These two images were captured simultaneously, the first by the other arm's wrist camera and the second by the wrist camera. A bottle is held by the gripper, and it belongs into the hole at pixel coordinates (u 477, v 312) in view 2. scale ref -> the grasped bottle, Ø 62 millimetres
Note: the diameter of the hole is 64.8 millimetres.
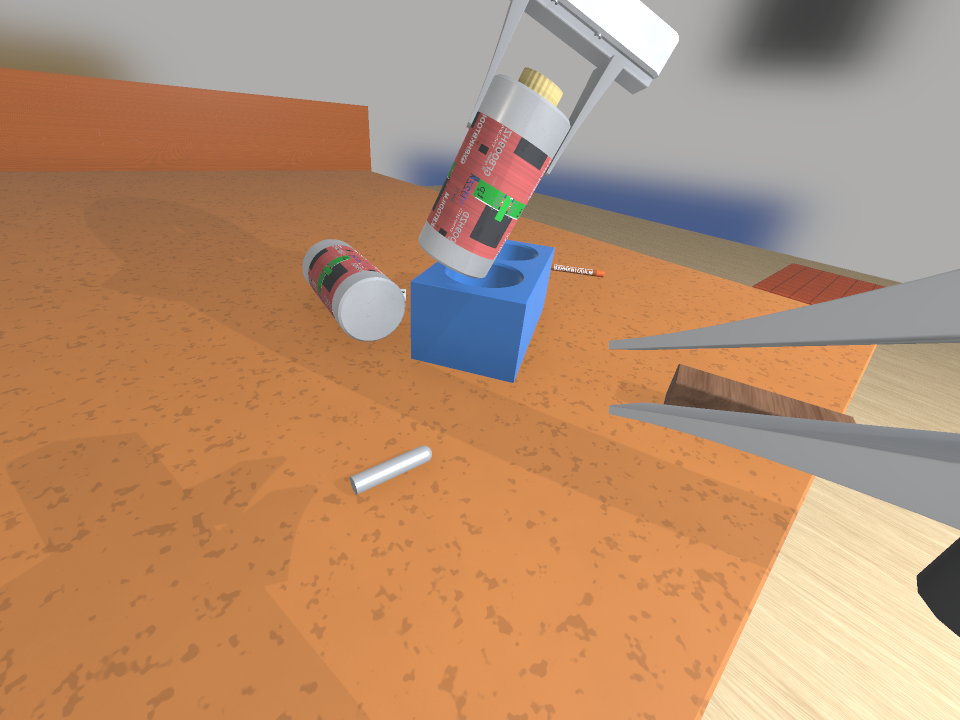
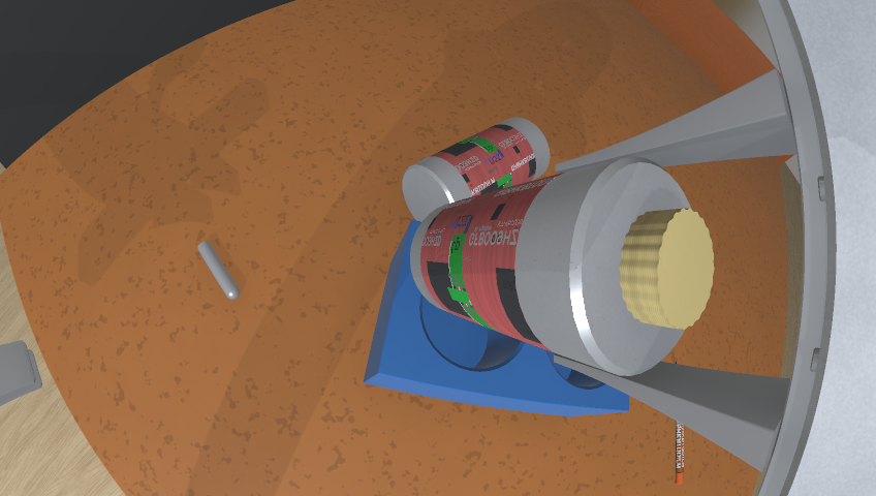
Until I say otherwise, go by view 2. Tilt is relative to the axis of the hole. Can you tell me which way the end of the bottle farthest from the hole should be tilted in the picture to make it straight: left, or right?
Left

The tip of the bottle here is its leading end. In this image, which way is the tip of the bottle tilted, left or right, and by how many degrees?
Left, 6.1 degrees

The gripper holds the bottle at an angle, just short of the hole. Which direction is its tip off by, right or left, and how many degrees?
Left, 6.1 degrees

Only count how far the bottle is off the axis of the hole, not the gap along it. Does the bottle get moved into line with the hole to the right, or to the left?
right

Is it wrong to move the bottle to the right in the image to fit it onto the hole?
No

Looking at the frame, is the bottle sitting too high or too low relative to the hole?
Too high

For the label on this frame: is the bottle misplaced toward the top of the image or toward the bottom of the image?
Top

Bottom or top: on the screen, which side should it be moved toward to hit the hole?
bottom

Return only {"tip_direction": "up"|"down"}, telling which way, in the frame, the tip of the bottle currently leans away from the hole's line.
{"tip_direction": "up"}

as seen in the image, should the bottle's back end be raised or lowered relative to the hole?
it should be raised.
